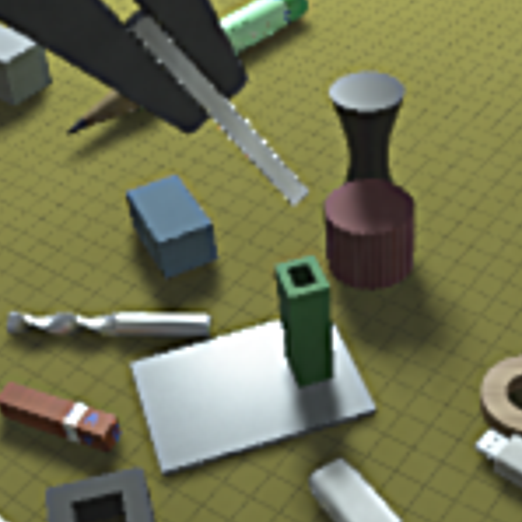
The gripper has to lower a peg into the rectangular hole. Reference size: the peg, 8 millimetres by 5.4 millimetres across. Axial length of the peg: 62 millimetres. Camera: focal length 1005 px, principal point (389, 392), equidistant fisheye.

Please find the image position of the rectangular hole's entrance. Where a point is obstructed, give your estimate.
(301, 275)
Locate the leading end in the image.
(296, 194)
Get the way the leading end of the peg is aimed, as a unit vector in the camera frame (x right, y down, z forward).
[0.53, 0.54, 0.66]
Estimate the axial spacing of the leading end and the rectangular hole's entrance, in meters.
0.0275
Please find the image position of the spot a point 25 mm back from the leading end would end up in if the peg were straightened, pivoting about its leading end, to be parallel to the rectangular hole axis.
(290, 110)
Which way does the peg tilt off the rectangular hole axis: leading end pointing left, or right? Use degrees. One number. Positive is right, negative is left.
+32
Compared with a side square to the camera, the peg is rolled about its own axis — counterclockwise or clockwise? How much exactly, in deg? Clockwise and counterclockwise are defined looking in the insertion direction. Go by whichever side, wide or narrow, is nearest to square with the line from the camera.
Hard to tell from this view: probably between 24° clockwise and 18° counterclockwise. A closer look or another angle would help.
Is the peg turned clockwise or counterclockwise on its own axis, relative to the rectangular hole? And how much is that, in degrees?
Can't tell exactly from this view: probably between 28° clockwise and 14° counterclockwise. I'd look again from closer, or from another side.
